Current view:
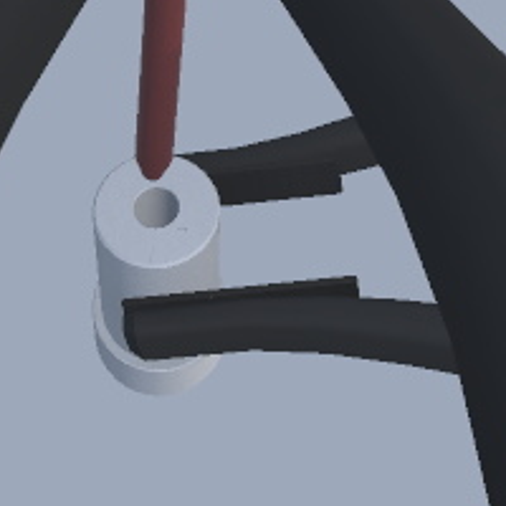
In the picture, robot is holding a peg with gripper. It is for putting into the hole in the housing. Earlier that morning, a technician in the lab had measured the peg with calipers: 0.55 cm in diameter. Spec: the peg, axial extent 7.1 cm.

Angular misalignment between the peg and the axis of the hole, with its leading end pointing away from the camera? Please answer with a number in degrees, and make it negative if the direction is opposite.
-7.5
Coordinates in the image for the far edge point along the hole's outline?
[155, 186]
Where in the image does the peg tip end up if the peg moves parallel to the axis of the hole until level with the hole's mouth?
[153, 203]
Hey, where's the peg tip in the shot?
[152, 172]
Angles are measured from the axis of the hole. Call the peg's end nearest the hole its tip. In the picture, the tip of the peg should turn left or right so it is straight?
right
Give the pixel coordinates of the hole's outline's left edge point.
[133, 207]
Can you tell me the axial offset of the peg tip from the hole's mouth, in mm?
8 mm
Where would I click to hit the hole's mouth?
[156, 206]
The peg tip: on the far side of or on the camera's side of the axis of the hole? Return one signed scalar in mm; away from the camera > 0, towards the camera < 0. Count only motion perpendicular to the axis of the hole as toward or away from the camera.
0
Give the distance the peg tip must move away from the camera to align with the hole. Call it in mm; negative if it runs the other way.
0
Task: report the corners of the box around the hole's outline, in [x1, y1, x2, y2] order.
[133, 186, 178, 226]
